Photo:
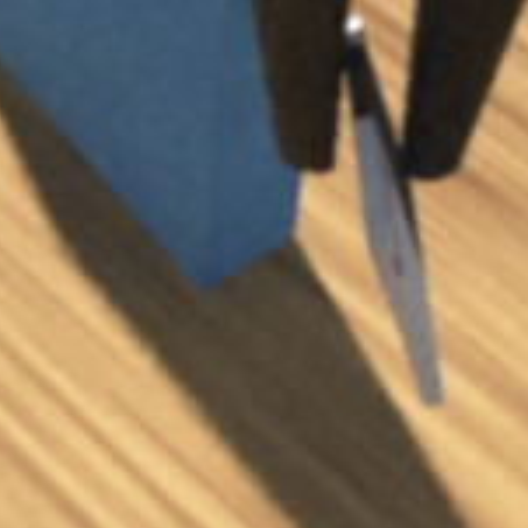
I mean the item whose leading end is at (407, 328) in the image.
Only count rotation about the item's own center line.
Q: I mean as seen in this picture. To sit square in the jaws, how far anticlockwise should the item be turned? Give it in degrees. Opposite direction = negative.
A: -18

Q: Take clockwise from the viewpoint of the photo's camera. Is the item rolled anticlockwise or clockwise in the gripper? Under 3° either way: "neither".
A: anticlockwise

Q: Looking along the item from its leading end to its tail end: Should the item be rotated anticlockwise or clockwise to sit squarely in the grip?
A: clockwise
